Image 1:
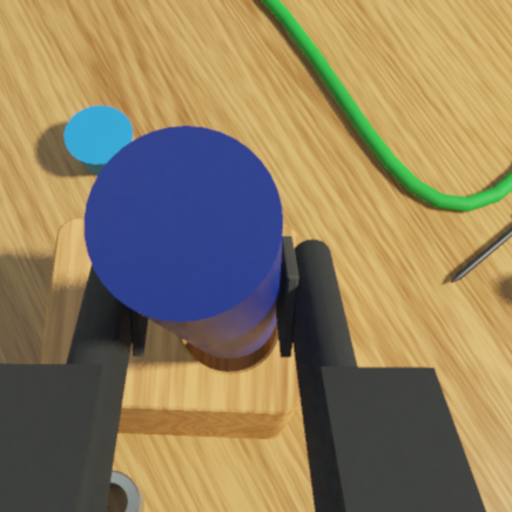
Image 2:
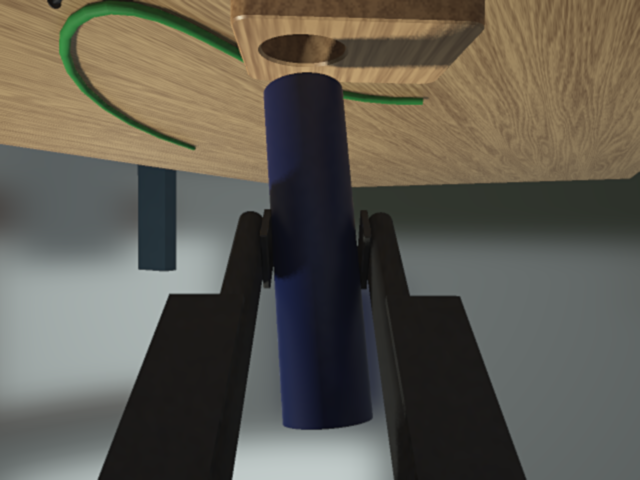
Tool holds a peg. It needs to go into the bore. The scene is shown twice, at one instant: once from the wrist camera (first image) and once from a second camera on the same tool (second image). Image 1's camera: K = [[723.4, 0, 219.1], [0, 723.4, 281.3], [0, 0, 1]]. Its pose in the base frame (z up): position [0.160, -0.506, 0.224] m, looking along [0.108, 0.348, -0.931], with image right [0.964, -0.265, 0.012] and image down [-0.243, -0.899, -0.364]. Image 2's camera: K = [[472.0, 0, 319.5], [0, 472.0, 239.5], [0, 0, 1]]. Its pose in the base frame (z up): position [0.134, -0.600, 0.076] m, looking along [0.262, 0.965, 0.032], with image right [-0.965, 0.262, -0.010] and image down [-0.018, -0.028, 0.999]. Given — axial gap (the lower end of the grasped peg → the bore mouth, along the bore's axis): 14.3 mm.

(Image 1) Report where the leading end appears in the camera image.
(229, 309)

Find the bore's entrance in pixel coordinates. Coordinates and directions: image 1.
(228, 324)

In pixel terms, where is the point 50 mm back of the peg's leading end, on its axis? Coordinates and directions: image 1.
(215, 283)

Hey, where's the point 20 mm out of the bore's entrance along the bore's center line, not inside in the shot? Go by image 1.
(230, 301)

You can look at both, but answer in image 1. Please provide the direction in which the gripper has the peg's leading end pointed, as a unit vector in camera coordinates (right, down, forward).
[0.07, 0.15, 0.99]

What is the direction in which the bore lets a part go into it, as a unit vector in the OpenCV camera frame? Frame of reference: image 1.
[-0.01, 0.36, 0.93]

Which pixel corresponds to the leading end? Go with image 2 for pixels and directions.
(303, 93)

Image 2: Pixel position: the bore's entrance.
(303, 52)

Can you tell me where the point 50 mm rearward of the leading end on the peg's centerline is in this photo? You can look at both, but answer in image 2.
(313, 234)

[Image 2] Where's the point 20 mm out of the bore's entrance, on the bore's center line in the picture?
(302, 110)

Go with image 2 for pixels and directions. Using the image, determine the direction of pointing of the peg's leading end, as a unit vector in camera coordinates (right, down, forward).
[-0.08, -0.98, 0.19]

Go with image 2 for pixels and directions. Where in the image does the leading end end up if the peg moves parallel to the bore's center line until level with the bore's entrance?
(303, 51)

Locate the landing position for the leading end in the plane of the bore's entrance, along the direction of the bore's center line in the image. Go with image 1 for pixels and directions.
(228, 325)

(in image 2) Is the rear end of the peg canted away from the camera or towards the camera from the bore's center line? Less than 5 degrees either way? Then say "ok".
towards

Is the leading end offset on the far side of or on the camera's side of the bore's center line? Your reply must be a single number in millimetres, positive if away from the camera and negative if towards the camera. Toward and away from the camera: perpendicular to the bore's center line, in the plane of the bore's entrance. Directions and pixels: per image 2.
-0.5

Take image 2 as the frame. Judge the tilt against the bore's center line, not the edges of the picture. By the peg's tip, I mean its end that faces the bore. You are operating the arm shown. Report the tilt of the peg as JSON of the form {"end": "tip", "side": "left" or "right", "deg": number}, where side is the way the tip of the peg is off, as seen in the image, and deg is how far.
{"end": "tip", "side": "left", "deg": 4}
